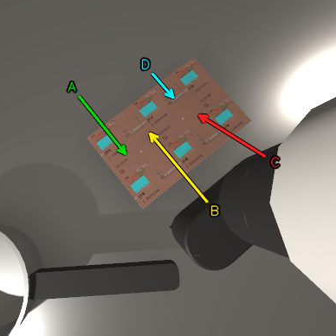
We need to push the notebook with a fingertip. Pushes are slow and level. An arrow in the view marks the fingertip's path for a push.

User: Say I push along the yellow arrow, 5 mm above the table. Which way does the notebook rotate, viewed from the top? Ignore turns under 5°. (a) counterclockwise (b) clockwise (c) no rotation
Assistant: b
